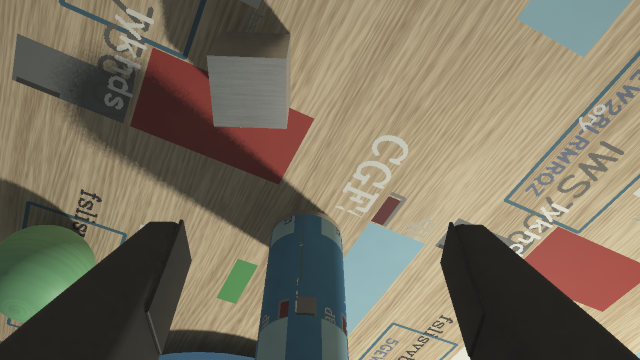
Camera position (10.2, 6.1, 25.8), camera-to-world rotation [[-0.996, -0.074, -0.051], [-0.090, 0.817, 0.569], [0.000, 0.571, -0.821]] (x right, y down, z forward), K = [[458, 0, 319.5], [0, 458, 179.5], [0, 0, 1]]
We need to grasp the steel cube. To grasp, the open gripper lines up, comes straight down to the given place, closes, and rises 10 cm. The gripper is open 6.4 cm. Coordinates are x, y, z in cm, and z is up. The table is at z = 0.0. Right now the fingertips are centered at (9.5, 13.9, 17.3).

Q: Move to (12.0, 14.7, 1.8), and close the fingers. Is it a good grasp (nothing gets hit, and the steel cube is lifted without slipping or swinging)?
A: Yes

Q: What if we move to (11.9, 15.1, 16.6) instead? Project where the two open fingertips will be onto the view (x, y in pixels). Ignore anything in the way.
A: (111, 251) and (344, 253)

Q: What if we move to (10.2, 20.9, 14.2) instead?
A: (203, 318) and (367, 320)
